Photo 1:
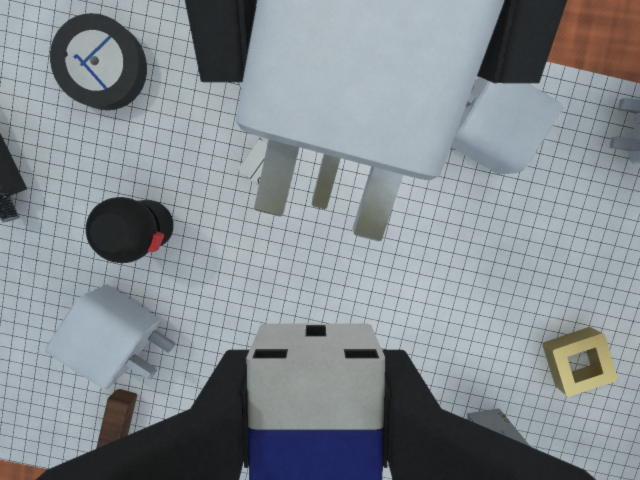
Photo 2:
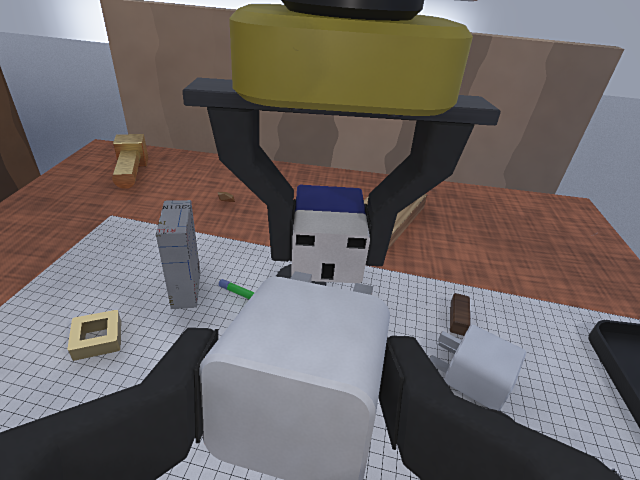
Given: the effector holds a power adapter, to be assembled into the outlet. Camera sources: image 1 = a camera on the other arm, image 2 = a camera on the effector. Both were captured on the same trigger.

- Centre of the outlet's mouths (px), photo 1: (315, 339)
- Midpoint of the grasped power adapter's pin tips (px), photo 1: (318, 212)
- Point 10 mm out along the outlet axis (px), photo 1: (315, 303)
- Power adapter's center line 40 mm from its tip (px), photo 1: (366, 33)
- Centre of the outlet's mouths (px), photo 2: (329, 258)
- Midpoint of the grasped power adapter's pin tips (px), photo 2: (330, 305)
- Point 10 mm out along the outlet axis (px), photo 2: (329, 274)
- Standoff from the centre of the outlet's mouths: 34.2 mm
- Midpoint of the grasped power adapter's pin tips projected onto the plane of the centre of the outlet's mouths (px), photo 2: (328, 247)
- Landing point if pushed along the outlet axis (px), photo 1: (318, 348)
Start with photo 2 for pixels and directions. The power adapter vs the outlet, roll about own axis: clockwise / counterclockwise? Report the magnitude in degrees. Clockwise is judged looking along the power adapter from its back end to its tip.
Counterclockwise, 1°
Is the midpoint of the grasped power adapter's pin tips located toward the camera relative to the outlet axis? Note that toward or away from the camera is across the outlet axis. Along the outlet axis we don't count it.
Yes
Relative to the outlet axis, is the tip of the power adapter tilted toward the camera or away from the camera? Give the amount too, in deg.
Away, 15°
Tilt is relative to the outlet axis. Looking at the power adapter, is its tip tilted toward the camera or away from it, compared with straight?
away
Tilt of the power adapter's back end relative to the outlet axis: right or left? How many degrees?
Left, 13°
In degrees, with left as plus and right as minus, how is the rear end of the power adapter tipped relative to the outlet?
+13°
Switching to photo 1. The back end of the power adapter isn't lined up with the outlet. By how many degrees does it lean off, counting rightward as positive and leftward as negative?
+15°
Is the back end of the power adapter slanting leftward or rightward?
It slants rightward.
